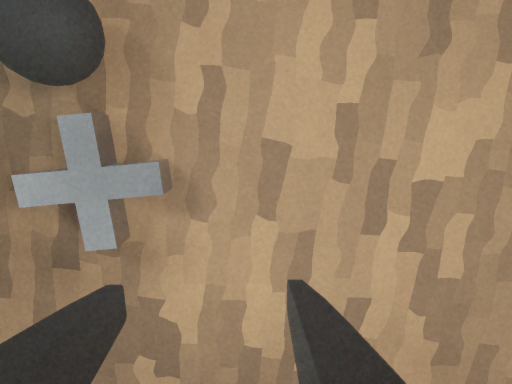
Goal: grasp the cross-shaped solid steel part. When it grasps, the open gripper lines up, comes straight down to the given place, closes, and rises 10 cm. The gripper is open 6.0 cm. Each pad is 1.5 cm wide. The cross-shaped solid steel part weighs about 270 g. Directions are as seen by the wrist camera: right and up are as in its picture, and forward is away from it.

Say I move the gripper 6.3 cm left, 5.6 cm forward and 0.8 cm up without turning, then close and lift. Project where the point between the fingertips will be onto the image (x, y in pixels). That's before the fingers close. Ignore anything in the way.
[111, 249]

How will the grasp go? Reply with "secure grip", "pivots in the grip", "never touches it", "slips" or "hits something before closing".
secure grip

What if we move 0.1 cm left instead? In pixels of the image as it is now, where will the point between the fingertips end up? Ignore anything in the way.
[202, 298]

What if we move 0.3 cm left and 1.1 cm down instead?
[197, 328]

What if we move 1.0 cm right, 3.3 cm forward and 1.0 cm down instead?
[238, 295]

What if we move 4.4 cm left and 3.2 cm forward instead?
[125, 274]

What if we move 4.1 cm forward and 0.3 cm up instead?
[219, 264]

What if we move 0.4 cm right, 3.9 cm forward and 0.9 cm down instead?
[227, 288]

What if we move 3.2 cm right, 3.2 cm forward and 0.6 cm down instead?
[284, 286]

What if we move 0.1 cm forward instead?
[207, 297]
